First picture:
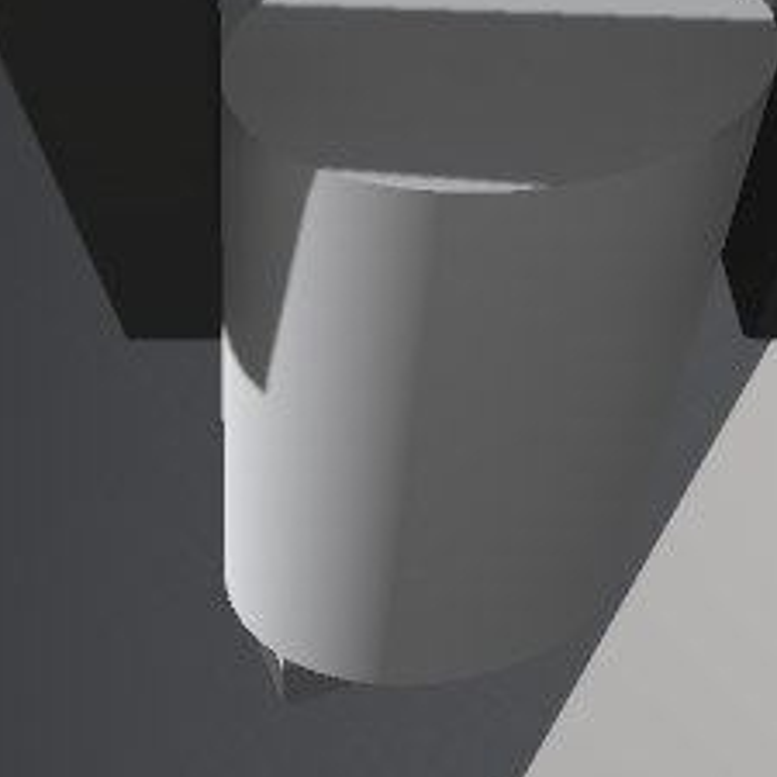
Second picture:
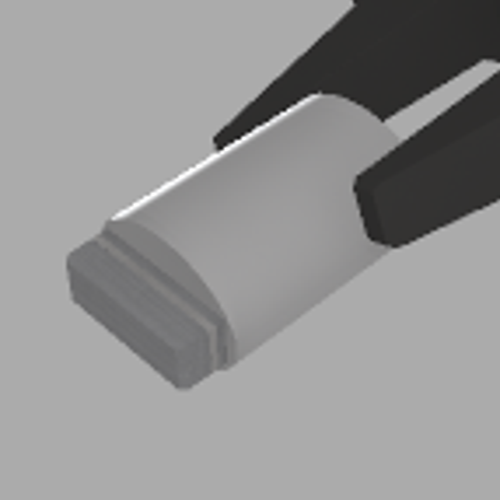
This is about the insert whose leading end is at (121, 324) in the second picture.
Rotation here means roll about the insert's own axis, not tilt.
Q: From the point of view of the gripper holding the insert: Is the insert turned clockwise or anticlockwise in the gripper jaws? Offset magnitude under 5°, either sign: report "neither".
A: anticlockwise
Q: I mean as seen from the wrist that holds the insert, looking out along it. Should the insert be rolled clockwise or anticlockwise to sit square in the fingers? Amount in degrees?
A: clockwise, 20°
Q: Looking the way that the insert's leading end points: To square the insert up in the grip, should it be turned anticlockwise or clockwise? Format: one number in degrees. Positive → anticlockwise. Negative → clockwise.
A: -20
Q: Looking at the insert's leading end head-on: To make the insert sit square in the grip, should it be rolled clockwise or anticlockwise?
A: anticlockwise
